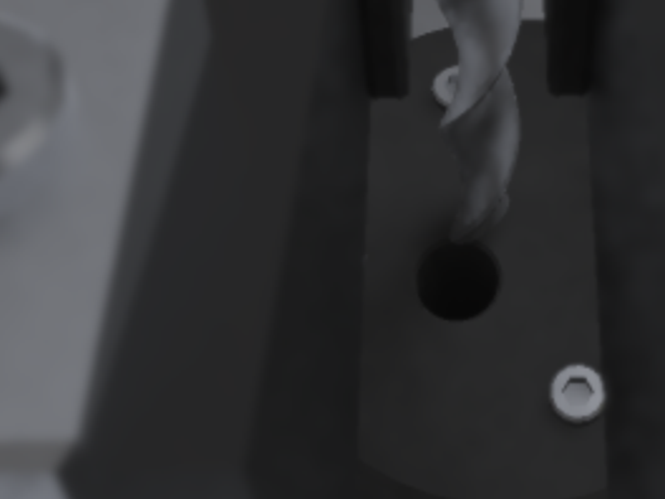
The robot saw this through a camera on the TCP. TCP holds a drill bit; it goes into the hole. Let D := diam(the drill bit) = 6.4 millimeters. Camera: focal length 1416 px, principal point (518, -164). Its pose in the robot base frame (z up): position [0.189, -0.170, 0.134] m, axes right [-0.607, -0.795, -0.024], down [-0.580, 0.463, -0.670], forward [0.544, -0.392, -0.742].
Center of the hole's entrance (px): (457, 279)
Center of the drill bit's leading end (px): (479, 218)
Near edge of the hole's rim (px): (461, 319)
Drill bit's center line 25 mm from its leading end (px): (478, 20)
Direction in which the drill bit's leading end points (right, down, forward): [-0.01, 0.74, 0.67]
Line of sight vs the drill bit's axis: 33°
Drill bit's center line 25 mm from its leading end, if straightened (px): (463, 50)
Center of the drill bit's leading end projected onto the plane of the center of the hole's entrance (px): (480, 224)
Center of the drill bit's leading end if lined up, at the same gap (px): (456, 273)
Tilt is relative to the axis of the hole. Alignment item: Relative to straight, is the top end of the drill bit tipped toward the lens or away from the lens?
The top end is tipped 6° away from the lens.
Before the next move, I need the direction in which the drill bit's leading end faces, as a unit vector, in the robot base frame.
[-0.06, 0.09, -0.99]
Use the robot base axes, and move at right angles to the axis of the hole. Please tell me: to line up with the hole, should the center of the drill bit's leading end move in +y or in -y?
+y
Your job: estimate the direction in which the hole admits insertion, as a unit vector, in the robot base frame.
[0.00, 0.00, -1.00]
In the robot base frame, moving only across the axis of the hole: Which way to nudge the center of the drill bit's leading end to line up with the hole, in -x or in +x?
-x
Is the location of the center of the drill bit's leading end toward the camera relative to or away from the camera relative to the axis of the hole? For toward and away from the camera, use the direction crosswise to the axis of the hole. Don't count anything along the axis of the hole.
Away
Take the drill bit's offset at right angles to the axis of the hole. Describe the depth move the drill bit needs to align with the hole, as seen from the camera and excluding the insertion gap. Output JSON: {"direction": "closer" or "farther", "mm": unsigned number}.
{"direction": "closer", "mm": 5}
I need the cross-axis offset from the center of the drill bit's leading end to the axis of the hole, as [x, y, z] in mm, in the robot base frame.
[-2.7, 4.3, 0.0]
